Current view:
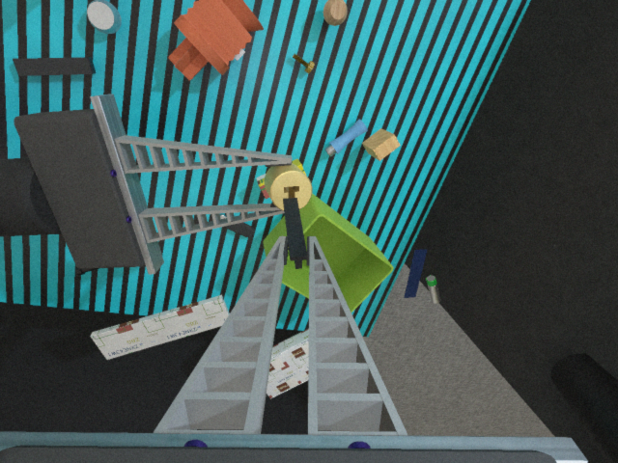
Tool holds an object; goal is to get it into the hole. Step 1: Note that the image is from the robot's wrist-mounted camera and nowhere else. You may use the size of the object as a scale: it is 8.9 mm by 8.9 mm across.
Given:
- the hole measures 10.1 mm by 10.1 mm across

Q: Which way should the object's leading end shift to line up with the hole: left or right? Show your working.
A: Tip at (290, 203), hole at (291, 193)
Gap along the axis ≈ 9.4 mm
Pushed straight in, it lands at (286, 198)
Its miss has a component of 5.2 px left
Scale that way ≈ 1.49 px/mm
Offset = 5.2 / 1.49 = 3.5 mm
Answer: Right
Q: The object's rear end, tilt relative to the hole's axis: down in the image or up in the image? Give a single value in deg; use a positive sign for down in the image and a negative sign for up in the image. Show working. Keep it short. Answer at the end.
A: Tip at (290, 203)
50 mm back along its center line: (298, 260)
If it were straight, that would be at (313, 239)
The difference has a component of 20.3 px down in the image
At about 1.7 px/mm, that's 20.3 / 1.7 = 11.9 mm
Its rear end leans asin(11.9 / 50) = 14° that way, so its tip points up in the image
Answer: 14
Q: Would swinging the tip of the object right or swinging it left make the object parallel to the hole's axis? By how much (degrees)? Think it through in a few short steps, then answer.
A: Tip at (290, 203)
50 mm back along its center line: (298, 260)
If it were straight, that would be at (313, 239)
The difference has a component of 14.2 px left
At about 1.9 px/mm, that's 14.2 / 1.9 = 7.5 mm
Its rear end leans asin(7.5 / 50) = 9° that way, so its tip points right
Answer: Left, 9 degrees
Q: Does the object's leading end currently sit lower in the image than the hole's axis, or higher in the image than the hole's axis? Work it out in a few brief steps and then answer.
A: Tip at (290, 203), hole at (291, 193)
Gap along the axis ≈ 9.4 mm
Pushed straight in, it lands at (286, 198)
Its miss has a component of 4.4 px down in the image
Scale that way ≈ 1.44 px/mm
Offset = 4.4 / 1.44 = 3.1 mm
Answer: Lower
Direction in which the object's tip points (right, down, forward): [-0.13, -0.64, 0.75]
